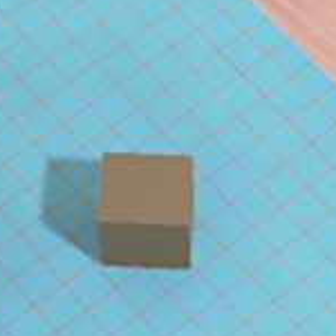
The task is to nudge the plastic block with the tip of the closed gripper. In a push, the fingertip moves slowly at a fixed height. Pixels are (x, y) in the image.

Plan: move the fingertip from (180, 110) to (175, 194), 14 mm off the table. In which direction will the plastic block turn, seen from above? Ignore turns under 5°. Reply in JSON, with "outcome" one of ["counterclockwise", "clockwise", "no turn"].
{"outcome": "clockwise"}
